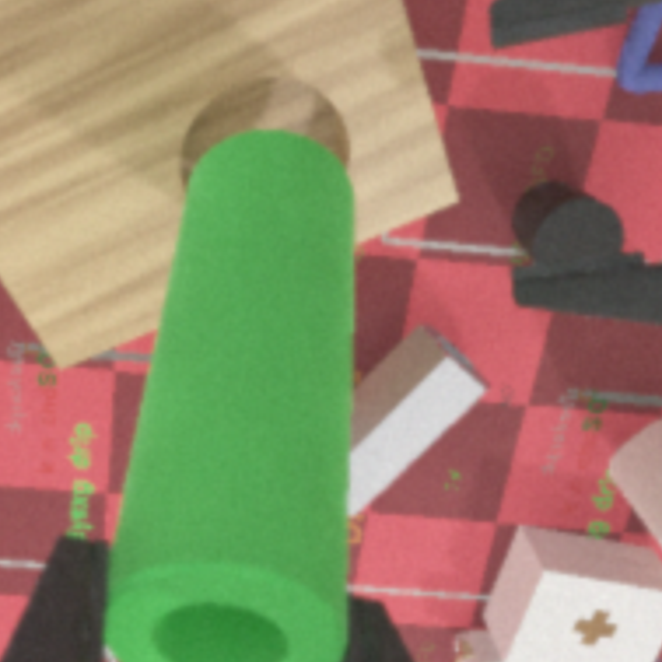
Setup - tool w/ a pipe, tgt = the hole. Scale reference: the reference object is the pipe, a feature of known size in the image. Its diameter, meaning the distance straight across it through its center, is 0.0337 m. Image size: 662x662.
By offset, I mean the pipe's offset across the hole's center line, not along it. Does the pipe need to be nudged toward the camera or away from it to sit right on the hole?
Toward it
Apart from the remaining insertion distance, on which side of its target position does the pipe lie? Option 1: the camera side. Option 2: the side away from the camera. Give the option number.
2
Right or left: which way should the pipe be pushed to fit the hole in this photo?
It should be pushed to the right.
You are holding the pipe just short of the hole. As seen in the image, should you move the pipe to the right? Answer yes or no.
Yes
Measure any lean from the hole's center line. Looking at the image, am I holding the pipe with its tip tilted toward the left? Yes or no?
No
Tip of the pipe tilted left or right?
Right
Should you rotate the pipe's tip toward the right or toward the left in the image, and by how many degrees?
Toward the left, 14°
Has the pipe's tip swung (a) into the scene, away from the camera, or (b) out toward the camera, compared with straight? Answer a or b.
b
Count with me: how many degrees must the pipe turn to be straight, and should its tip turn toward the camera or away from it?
3 degrees, away from the camera.
